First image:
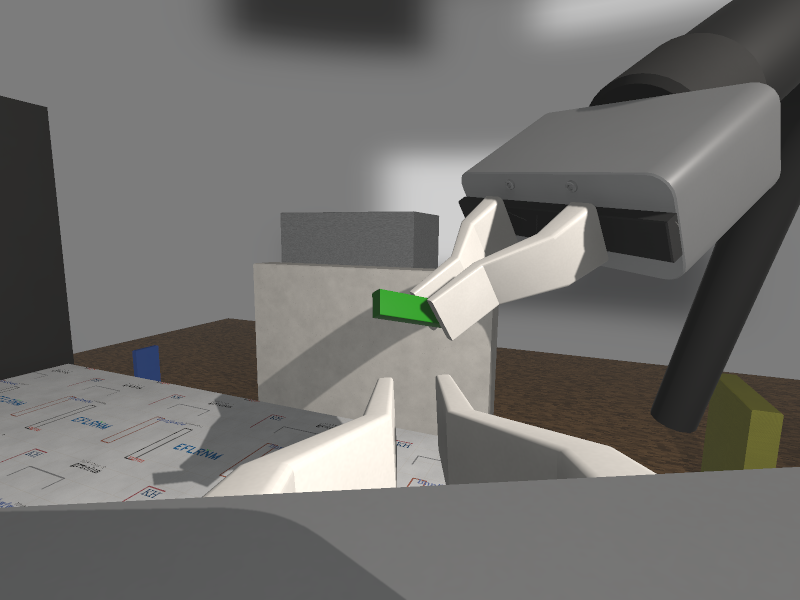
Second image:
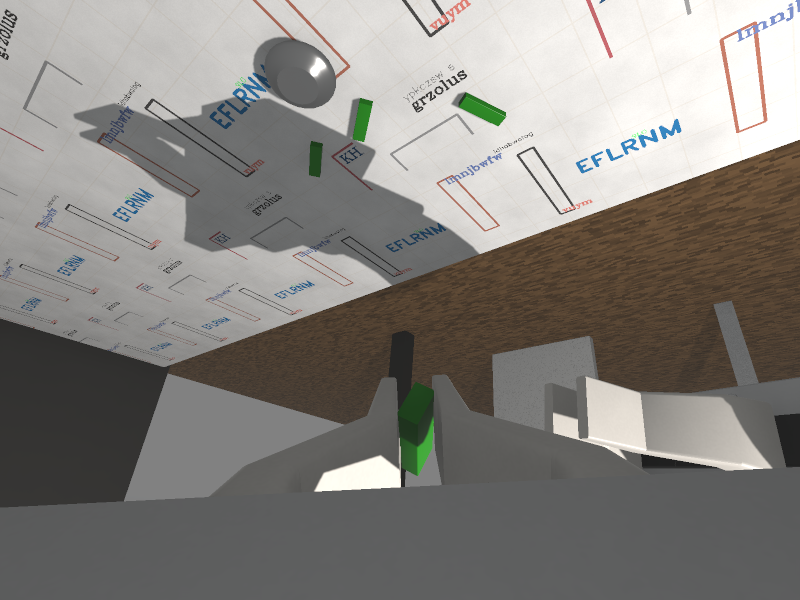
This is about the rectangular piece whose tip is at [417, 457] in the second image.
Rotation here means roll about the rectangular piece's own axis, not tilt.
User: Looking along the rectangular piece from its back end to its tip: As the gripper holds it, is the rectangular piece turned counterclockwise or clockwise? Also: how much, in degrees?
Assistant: Clockwise, 31 degrees
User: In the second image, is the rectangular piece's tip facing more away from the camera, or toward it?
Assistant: Away
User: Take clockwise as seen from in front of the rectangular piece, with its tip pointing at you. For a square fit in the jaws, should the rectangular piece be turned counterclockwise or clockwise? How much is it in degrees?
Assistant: Clockwise, 31 degrees
